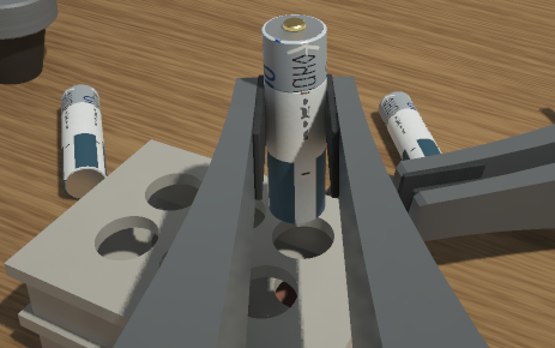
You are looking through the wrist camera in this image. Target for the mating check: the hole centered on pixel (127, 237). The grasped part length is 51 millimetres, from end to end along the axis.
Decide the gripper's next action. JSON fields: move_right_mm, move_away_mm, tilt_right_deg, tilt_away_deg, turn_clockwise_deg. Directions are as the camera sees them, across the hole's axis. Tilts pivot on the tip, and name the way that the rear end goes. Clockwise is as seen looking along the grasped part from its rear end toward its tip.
{"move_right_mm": -43.4, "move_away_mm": 9.4, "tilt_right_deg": 0, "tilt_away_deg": 0, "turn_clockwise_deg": 0}
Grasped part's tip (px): [297, 205]
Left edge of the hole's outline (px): [94, 241]
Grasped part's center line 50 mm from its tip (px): [294, 27]
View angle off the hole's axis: 49°
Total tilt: 0°
